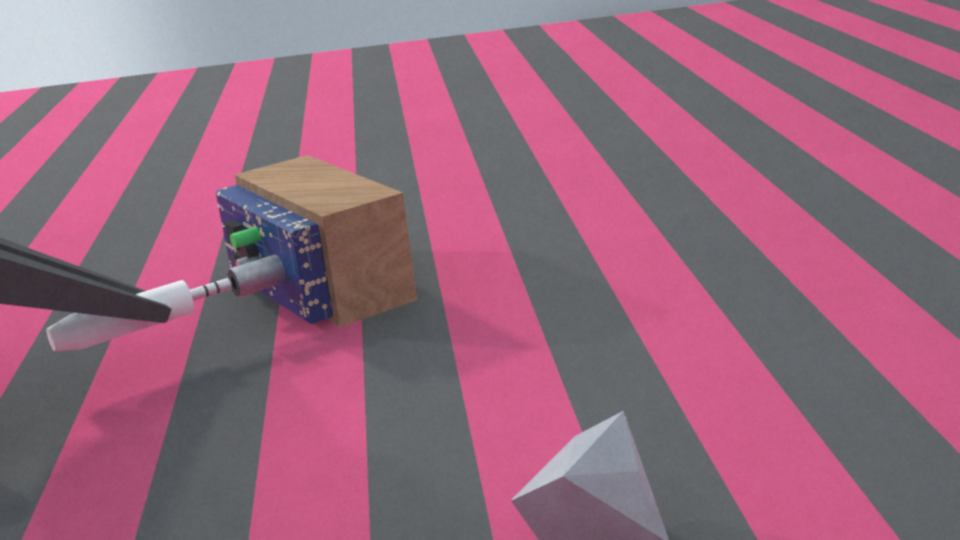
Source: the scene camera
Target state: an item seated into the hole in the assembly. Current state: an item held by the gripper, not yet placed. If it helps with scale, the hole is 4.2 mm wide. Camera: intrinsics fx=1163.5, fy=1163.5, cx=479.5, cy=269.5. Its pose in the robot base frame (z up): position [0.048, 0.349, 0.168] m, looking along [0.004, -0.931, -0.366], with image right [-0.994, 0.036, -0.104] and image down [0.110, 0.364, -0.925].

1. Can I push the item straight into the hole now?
Yes. It's lined up and straight, so push it straight in.

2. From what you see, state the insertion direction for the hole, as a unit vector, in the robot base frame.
[-0.85, -0.53, 0.00]

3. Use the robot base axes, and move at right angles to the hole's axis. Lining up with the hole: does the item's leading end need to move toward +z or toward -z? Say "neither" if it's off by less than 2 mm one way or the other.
neither

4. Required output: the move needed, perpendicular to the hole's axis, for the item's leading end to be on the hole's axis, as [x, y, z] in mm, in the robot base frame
[0.0, 0.0, -0.3]

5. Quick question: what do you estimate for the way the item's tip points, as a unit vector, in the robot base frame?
[-0.85, -0.53, 0.00]

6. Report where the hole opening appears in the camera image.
[233, 283]

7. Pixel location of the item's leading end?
[230, 283]

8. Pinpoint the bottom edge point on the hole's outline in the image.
[236, 289]

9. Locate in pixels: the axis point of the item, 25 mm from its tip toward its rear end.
[151, 308]

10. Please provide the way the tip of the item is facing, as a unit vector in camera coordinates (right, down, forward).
[0.82, -0.29, 0.49]

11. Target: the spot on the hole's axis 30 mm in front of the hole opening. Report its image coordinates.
[138, 313]

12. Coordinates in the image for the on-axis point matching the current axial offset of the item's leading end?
[230, 284]

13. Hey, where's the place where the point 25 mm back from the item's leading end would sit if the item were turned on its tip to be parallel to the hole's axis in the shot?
[151, 308]
